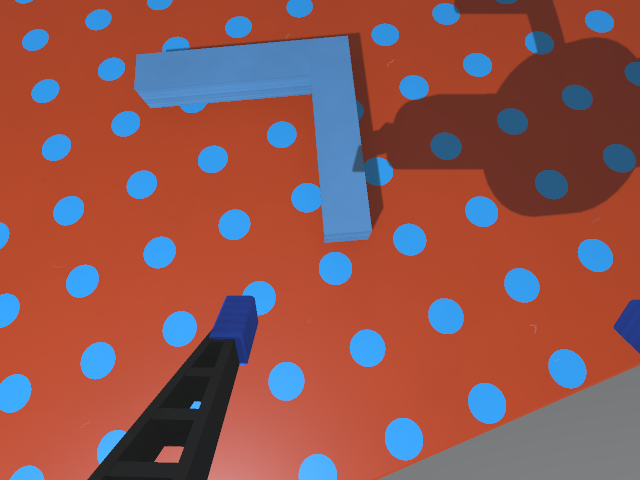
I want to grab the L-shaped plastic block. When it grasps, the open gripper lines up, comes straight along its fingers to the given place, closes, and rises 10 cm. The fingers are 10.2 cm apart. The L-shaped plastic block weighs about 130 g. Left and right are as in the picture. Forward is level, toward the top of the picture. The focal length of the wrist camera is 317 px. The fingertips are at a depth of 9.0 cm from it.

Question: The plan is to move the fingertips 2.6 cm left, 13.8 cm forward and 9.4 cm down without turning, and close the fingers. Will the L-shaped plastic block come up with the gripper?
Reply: Yes
